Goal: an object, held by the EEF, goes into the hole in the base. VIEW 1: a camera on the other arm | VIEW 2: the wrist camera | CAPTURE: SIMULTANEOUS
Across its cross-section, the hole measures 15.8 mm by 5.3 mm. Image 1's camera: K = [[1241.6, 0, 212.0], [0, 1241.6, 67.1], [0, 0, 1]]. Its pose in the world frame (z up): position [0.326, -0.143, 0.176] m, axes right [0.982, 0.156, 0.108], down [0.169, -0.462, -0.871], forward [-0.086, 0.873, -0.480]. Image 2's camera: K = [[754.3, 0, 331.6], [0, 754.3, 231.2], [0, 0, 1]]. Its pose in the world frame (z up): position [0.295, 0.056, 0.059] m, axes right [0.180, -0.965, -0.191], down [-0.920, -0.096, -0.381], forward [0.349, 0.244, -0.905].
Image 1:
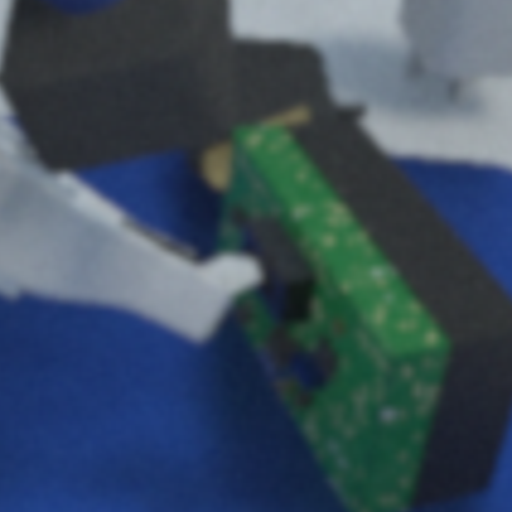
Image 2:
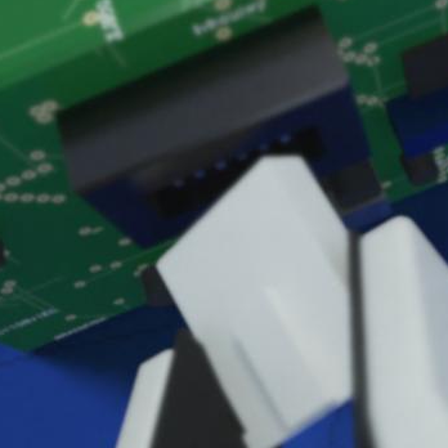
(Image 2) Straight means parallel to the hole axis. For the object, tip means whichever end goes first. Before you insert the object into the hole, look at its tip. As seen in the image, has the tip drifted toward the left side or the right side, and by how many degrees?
The left side, 12 degrees
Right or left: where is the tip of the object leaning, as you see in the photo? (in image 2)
left
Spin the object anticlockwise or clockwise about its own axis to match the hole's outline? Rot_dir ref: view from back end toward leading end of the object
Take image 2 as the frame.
Clockwise
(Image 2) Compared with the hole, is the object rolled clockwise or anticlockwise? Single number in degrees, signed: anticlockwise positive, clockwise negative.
32
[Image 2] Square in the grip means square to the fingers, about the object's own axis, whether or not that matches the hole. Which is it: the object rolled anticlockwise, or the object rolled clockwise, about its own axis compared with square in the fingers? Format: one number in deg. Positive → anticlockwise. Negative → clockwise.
12
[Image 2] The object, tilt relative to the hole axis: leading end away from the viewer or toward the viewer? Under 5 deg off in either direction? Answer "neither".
Toward
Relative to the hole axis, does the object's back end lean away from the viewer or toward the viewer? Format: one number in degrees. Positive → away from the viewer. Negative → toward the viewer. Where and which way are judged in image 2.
10
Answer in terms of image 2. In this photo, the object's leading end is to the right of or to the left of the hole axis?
Left
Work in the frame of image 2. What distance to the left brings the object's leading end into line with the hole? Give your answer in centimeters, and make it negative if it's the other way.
-0.18
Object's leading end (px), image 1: [243, 266]
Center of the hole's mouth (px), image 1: [259, 272]
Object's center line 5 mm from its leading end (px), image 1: [224, 275]
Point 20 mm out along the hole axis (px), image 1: [175, 285]
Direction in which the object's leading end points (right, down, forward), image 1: [0.86, -0.34, 0.39]
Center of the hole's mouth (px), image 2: [236, 175]
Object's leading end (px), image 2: [224, 210]
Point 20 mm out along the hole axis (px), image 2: [310, 395]
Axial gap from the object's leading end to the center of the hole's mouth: 0.32 cm
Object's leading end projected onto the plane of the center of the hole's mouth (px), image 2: [214, 179]
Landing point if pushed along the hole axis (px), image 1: [256, 264]
